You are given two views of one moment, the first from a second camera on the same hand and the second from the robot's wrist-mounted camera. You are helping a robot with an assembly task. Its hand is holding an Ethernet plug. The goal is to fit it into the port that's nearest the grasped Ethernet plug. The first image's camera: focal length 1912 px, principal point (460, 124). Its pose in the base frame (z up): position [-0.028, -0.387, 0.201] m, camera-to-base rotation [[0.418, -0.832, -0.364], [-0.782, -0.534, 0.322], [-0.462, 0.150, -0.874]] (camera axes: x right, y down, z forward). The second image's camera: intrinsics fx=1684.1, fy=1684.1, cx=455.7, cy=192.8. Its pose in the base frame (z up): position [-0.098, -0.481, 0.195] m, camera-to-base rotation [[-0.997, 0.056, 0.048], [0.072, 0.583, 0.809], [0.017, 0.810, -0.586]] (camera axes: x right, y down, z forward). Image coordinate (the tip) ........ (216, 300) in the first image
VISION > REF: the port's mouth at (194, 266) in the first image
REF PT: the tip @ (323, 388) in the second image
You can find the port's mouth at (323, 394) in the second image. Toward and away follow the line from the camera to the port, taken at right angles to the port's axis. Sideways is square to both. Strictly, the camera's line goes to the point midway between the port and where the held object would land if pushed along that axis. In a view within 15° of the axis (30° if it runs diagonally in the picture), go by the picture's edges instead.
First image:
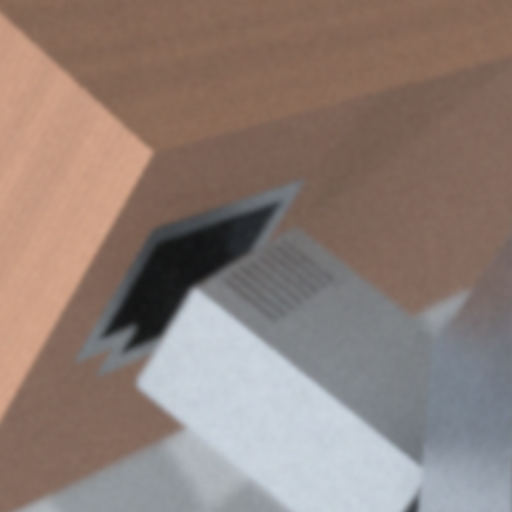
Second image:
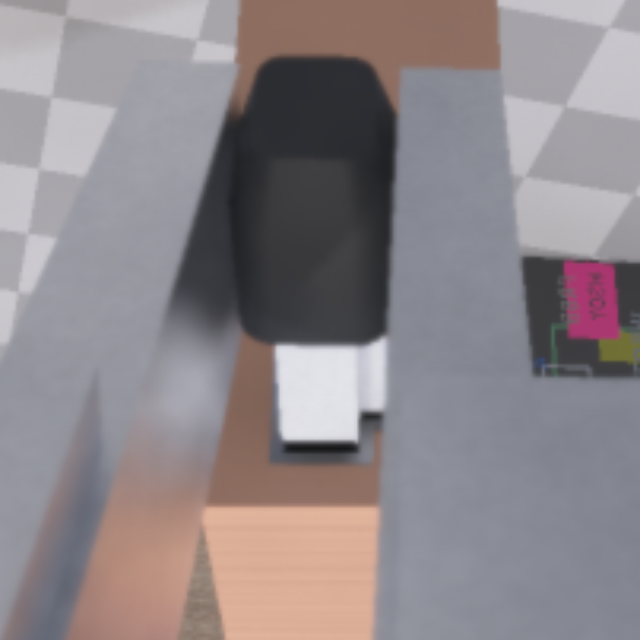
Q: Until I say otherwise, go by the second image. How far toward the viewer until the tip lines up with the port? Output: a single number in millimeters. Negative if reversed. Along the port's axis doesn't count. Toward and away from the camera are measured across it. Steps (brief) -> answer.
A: The second image: tip at (323, 388), port at (323, 394)
The first image: tip at (216, 300), port at (194, 266)
Let g be the gap along the axis, d the offset away from the second image's camera, and s the offset to the right in the second image
s ≈ 0.0 mm
In the second image it looks 0.5 mm out along the axis: 0.49 g + 0.87 d = 0.5
In the first image it looks 2.1 mm out along the axis: 0.94 g + 0.26 d + 0.2 s = 2.1
Solving: g = 2.5 mm, d = -0.8 mm
So: -0.8
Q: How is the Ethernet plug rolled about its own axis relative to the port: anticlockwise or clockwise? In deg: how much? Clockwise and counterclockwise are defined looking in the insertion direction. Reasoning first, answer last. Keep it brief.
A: Across its tip, its midline runs from (274, 387) to (372, 389)
Matched to the port, that would run from (274, 388) to (372, 388)
So it's rolled about 1° clockwise
So: Clockwise, 1°
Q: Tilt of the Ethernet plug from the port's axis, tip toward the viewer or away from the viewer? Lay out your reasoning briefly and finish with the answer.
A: Tip at (323, 388)
30 mm back along its center line: (315, 150)
If it were straight, that would be at (313, 191)
The difference has a component of 43.4 px away from the viewer
At about 10.58 px/mm, that's 43.4 / 10.58 = 4.1 mm
Its back end leans asin(4.1 / 30) = 8° that way, so its tip points toward the viewer
So: Toward
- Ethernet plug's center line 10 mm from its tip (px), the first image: (364, 418)
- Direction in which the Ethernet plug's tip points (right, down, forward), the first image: [-0.79, -0.60, 0.16]
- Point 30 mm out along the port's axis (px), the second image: (313, 202)
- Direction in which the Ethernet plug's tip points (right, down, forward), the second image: [-0.04, 0.69, 0.72]
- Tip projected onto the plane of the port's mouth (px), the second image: (324, 401)
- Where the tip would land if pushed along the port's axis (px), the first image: (185, 271)
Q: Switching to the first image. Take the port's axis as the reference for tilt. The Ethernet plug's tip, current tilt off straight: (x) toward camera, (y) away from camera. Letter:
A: x
